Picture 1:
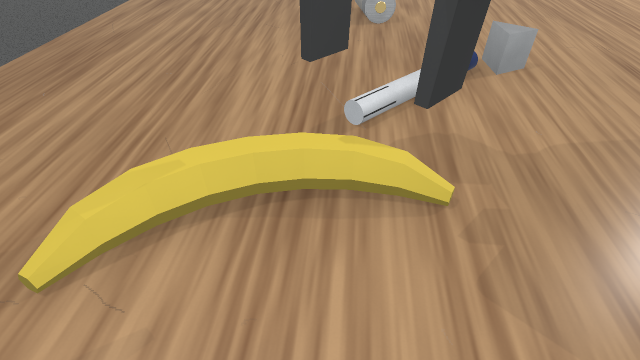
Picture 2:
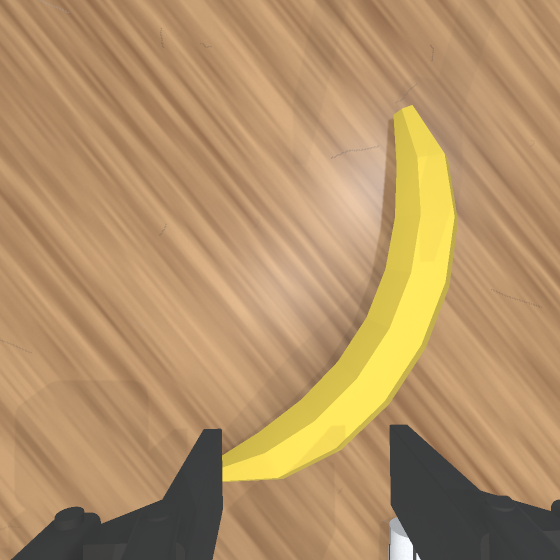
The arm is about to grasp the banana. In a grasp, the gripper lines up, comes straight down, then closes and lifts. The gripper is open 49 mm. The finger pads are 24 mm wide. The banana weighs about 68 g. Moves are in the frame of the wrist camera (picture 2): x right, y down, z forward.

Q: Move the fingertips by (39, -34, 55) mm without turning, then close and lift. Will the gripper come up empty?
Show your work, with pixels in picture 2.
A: Open fingertips: (333, 330) and (448, 328)
Their height above the table: 9 mm
Way in: clear.
The fingers overlap it by 16 mm from their tips.
Width at the pads: 42 mm
Once gripped, the pads press on it about 5° from head-on.
Weight: about 68 g
Center of mass: (375, 322), 8 mm horizontally from the middle of where it's gripped
The pads can hold that.
Answer: No

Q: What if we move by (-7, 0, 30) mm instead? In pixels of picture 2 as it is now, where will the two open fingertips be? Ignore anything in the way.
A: (213, 432) and (348, 429)

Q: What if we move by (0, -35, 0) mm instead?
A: (222, 348) and (390, 345)

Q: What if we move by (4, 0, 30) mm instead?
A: (244, 432) and (378, 428)

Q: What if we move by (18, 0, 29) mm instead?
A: (283, 433) and (418, 430)
